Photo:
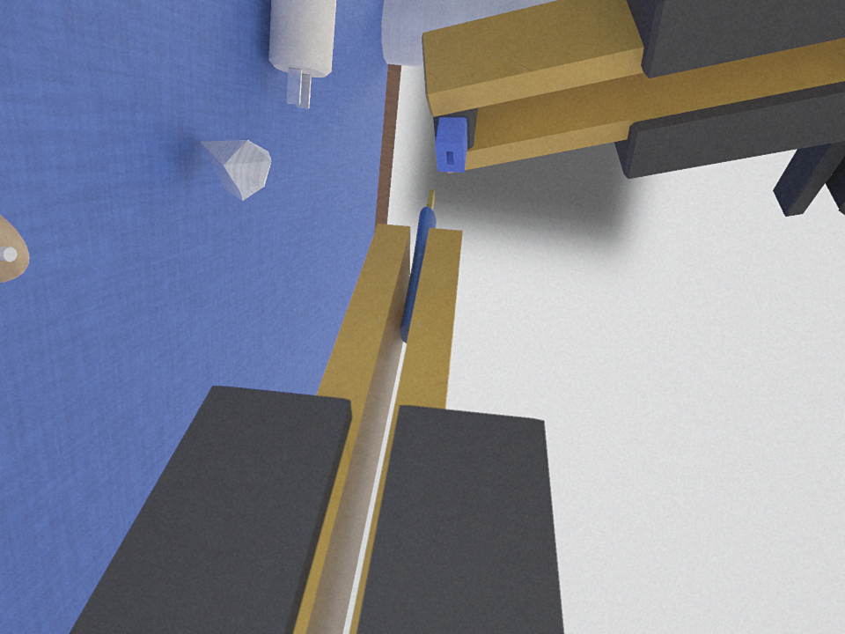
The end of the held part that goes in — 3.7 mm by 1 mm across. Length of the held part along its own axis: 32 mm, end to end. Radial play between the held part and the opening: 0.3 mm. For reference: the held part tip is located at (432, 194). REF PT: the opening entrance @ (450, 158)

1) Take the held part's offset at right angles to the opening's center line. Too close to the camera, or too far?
Too close.
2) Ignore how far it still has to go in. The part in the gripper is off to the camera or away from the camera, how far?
To the camera, 3 mm.
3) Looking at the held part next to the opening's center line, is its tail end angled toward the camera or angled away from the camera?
Away
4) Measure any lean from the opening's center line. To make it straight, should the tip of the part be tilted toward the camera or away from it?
The tip should be tilted 4° away from the camera.
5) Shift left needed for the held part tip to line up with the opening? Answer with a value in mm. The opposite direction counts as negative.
-3
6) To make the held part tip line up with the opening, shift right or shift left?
Right
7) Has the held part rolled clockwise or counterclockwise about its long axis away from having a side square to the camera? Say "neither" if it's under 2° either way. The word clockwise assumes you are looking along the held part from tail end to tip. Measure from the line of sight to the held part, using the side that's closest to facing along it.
Counterclockwise
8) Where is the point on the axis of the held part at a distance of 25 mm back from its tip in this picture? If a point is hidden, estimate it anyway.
(414, 302)
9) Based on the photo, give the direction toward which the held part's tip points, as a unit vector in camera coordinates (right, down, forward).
[0.14, -0.91, 0.38]
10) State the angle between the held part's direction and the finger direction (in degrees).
27°
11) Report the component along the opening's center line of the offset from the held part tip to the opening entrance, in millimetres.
13 mm
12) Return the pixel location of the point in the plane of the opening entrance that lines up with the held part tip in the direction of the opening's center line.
(439, 146)
